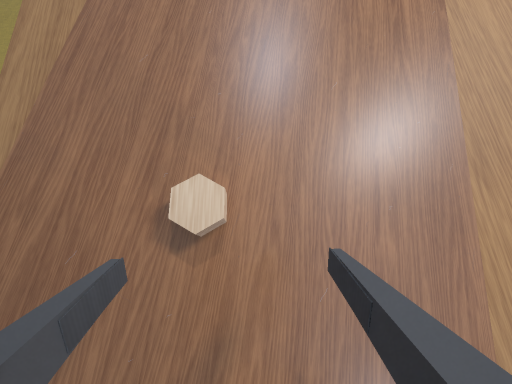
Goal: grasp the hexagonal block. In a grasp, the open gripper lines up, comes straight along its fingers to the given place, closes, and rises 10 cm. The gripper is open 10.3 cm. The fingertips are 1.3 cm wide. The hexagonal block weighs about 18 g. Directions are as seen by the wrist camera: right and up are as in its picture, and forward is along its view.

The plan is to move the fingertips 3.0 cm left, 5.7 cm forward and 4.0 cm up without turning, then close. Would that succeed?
Yes.

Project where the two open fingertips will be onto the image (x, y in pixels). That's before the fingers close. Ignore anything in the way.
(131, 190) and (266, 185)

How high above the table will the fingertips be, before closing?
2.0 cm

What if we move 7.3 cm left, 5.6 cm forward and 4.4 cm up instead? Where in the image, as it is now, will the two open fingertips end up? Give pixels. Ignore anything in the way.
(74, 184) and (211, 180)

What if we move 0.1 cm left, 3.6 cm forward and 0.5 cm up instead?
(156, 241) and (309, 235)
